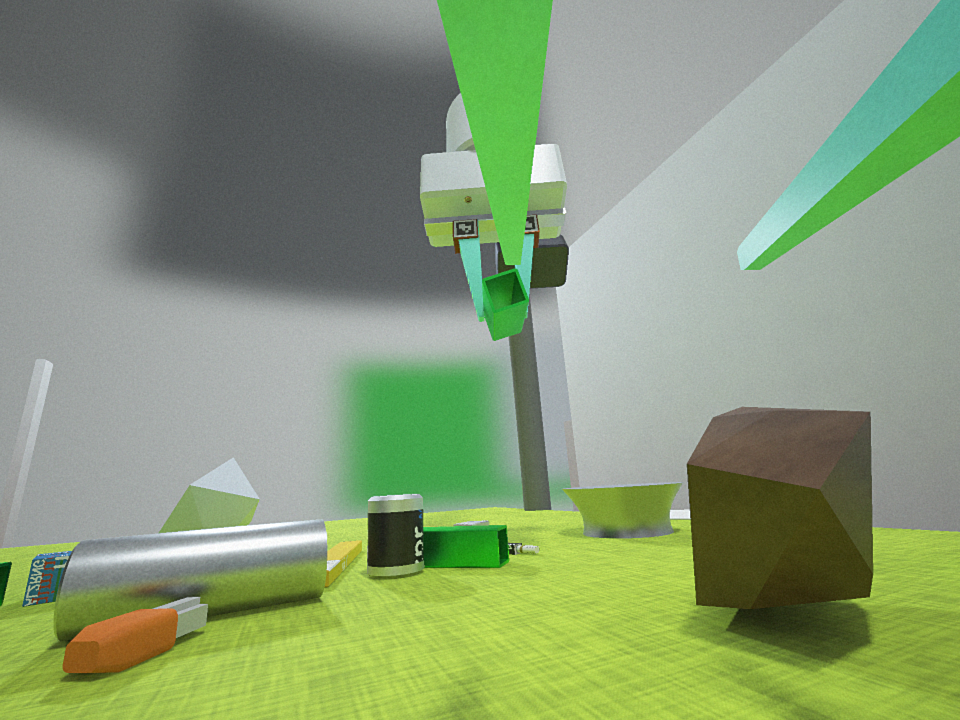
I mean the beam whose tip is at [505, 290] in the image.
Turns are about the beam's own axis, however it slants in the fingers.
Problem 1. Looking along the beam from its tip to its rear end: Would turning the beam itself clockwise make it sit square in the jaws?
Yes

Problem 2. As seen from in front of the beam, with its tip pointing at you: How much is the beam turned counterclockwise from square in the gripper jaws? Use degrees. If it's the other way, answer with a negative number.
15
